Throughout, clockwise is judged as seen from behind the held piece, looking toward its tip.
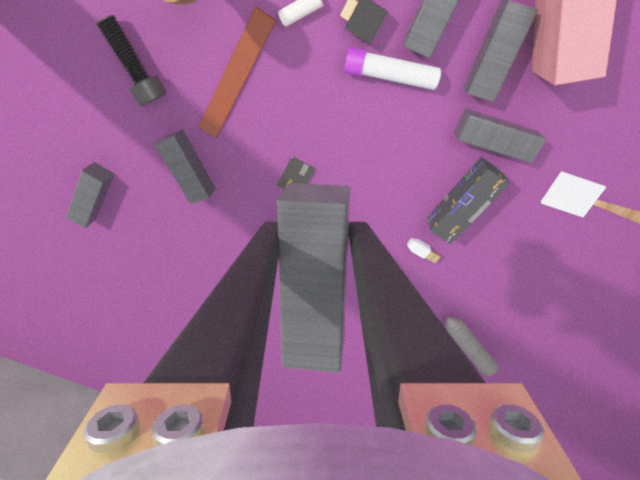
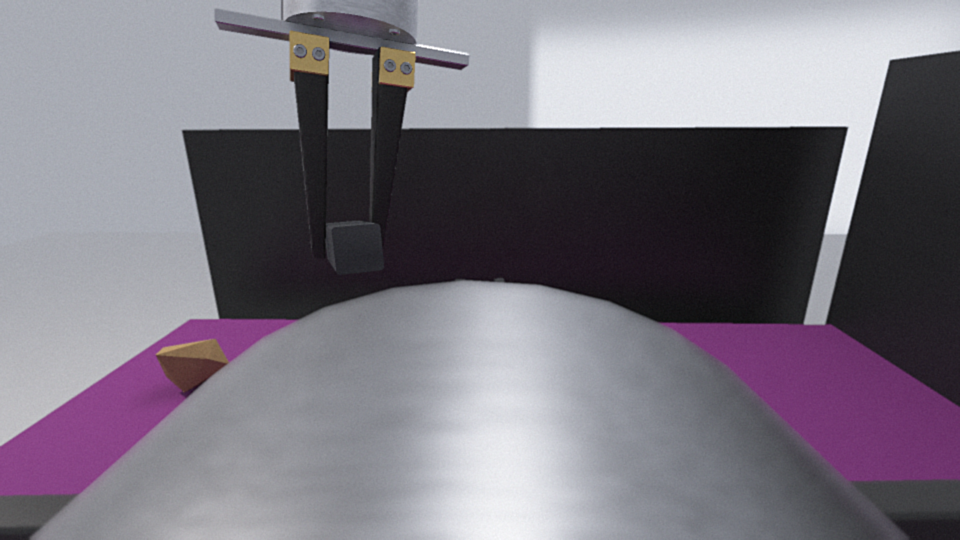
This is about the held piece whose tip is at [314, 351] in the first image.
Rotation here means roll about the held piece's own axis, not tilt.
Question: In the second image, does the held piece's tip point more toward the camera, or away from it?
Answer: Toward

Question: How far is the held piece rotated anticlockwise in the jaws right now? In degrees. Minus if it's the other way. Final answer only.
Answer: -7

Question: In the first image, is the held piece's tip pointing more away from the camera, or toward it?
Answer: Away
